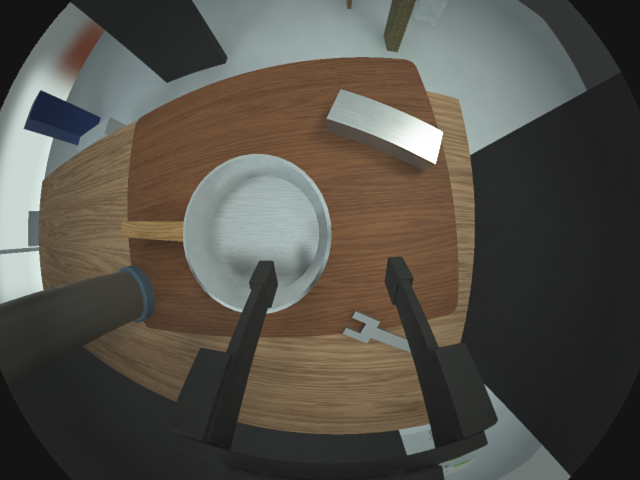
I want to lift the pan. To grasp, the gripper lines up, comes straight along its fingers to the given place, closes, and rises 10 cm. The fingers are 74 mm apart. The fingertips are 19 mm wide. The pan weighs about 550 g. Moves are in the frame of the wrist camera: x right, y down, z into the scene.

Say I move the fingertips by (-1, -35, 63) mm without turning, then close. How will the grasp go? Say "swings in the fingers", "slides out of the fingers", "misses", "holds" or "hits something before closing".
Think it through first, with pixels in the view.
Open fingertips: (288, 226) and (365, 224)
Their height above the table: 30 mm
Way in: clear.
The fingers overlap it by 18 mm from their tips.
Width at the pads: 7 mm
Once gripped, the pads press on it about 5° from head-on.
Weight: about 550 g
Center of mass: (248, 233)
That's more twist than the pads can resist.
Answer: swings in the fingers
